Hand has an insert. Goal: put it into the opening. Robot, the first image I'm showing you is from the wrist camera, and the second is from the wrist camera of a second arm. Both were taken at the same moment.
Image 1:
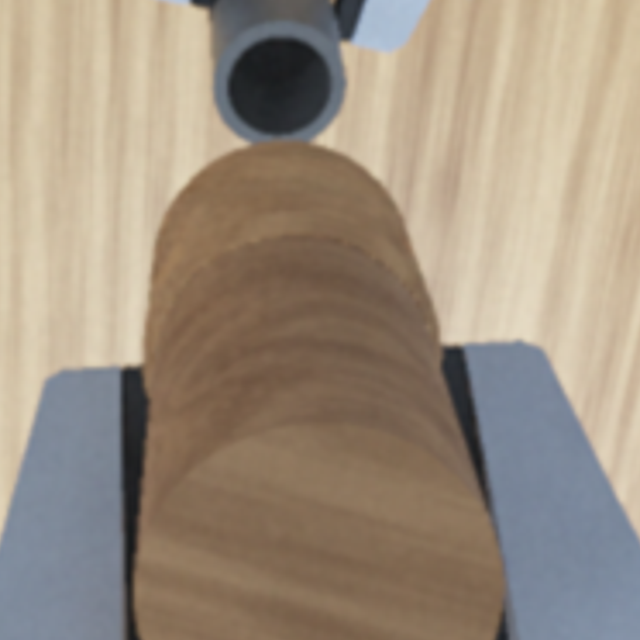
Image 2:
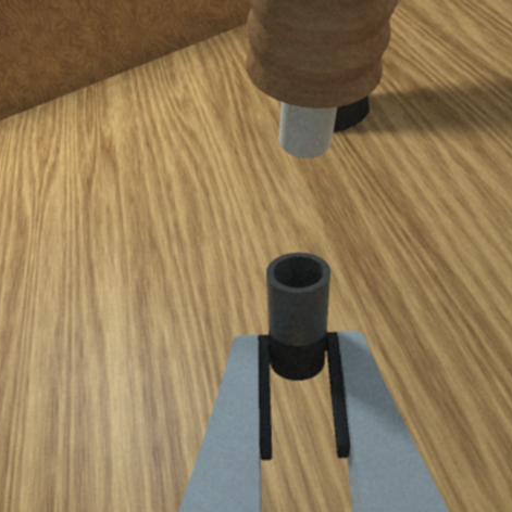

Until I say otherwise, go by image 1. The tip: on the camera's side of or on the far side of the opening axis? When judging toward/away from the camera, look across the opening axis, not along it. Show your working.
Image 1: tip at (276, 226), opening at (279, 86)
Image 2: tip at (304, 141), opening at (298, 271)
Let g be the gap along the axis, d the offset away from image 1's camera, and s the offset to the right in image 1
s ≈ -1.5 mm
In image 1 it looks 10.3 mm out along the axis: 0.39 g + 0.92 d + 0.01 s = 10.3
In image 2 it looks 19.5 mm out along the axis: 0.79 g + 0.56 d - 0.26 s = 19.5
Solving: g = 23.2 mm, d = 1.4 mm
=> far side
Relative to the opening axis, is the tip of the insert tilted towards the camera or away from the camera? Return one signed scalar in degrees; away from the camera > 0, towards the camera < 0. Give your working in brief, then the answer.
If it were straight, the insert would be seen about 27° from end-on
It's seen about 15° from end-on
Its tail end leans 27 - 15 = 12° towards the camera, so its tip points away from the camera
=> 12
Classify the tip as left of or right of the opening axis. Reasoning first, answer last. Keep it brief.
Tip at (276, 226), opening at (279, 86)
Gap along the axis ≈ 23.3 mm
Pushed straight in, it lands at (264, 103)
Its miss has a component of 17.3 px left
Scale that way ≈ 11.59 px/mm
Offset = 17.3 / 11.59 = 1.5 mm
=> left
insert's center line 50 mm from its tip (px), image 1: (304, 472)
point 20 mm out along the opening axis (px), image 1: (291, 188)
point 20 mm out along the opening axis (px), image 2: (299, 168)
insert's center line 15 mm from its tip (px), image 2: (316, 43)
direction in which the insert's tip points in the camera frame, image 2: [-0.01, 0.49, 0.87]
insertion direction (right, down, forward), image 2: [0.06, 0.65, 0.75]
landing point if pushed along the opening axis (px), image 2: (302, 265)
